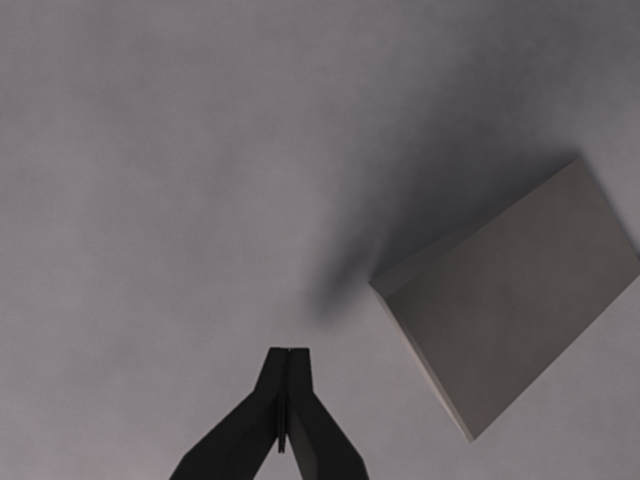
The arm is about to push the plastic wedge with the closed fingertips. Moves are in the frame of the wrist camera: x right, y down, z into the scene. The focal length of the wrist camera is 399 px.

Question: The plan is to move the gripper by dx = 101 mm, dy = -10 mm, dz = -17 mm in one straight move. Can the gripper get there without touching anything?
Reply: No.

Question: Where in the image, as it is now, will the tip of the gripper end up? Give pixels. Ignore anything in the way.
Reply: (562, 354)

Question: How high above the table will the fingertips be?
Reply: 39 mm

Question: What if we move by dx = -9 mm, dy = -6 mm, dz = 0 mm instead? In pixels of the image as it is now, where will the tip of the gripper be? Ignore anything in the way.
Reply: (267, 353)

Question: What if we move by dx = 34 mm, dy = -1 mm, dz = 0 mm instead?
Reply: (373, 366)
